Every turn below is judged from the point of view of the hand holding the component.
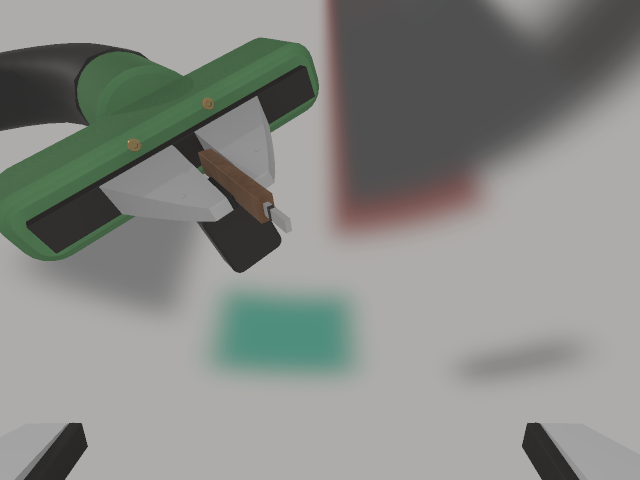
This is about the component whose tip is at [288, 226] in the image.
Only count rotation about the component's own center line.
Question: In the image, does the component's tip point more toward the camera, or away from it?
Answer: Toward
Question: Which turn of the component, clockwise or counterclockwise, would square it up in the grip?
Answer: Clockwise
